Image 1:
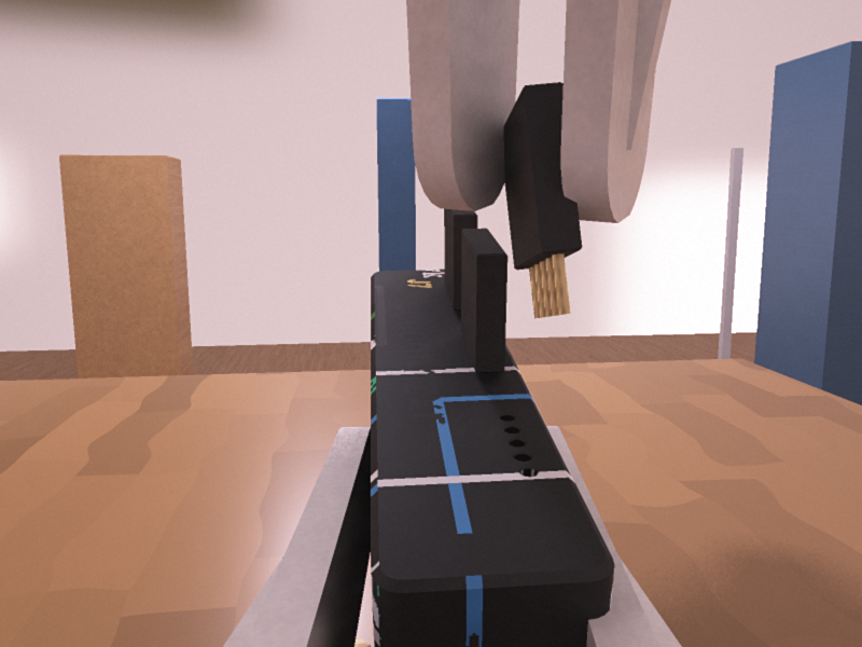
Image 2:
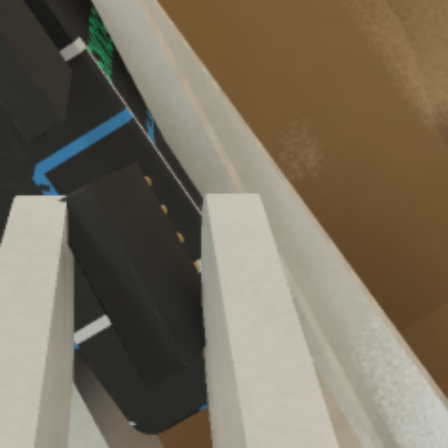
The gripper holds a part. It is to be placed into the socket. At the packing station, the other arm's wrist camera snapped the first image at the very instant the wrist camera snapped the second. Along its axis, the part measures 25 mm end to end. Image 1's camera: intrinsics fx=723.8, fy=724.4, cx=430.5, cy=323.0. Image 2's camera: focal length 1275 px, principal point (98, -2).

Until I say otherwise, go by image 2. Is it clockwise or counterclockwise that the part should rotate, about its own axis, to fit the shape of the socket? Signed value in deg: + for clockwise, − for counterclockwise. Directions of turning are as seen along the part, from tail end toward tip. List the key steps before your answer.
Across its tip, its midline runs from (142, 177) to (212, 302)
Matched to the socket, that would run from (141, 177) to (212, 301)
So it's rolled about 1° clockwise
So: -1
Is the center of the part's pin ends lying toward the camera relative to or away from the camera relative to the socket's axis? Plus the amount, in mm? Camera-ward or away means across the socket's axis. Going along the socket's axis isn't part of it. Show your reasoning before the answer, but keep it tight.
Image 2: tip at (176, 239), socket at (155, 220)
Image 1: tip at (551, 316), socket at (517, 442)
Let g be the gap along the axis, d the offset away from image 2's camera, and s the offset to the right in image 2
s ≈ 2.3 mm
In image 2 it looks 2.1 mm out along the axis: 0.41 g + 0.91 d - 0.02 s = 2.1
In image 1 it looks 15.3 mm out along the axis: 0.88 g - 0.45 d - 0.14 s = 15.3
Solving: g = 15.4 mm, d = -4.6 mm
So: toward, 4.6 mm
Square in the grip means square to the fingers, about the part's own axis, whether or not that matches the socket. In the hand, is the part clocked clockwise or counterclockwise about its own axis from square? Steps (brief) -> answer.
Across its tip, its midline runs from (142, 177) to (212, 302)
Square in the fingers, that would run from (175, 169) to (178, 309)
So it's rolled about 30° counterclockwise
So: counterclockwise
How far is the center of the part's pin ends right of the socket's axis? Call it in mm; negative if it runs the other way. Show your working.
Tip at (176, 239), socket at (155, 220)
Gap along the axis ≈ 15.4 mm
Pushed straight in, it lands at (172, 184)
Its miss has a component of 18.9 px right
Scale that way ≈ 8.25 px/mm
Offset = 18.9 / 8.25 = 2.3 mm
So: 2.3
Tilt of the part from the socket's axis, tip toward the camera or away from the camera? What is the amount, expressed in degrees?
away, 16°
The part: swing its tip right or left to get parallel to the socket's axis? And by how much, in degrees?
left, 14°
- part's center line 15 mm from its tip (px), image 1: (537, 193)
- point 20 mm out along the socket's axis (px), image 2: (159, 298)
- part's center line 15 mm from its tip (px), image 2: (143, 264)
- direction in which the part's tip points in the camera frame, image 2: [0.28, 0.01, 0.96]
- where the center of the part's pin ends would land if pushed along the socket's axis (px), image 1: (545, 430)
